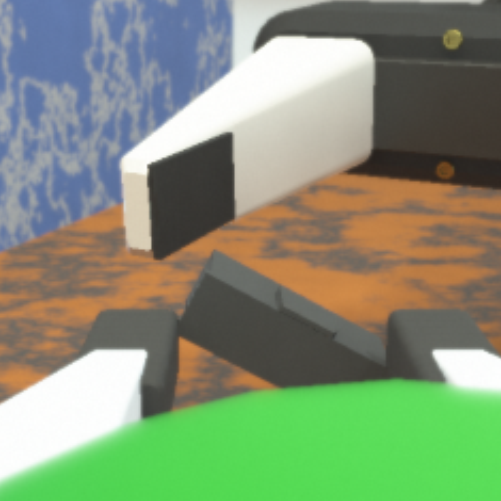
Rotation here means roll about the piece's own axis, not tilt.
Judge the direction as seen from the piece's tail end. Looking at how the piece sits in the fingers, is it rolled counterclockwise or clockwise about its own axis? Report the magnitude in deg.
clockwise, 28.6°

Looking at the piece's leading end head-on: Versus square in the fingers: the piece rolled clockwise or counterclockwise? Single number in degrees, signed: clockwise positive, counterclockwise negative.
-28.6

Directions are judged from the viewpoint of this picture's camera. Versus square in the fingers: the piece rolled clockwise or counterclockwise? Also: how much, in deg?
clockwise, 28.6°

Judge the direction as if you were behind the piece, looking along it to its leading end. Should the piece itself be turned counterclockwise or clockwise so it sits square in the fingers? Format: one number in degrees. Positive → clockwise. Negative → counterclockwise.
-28.6
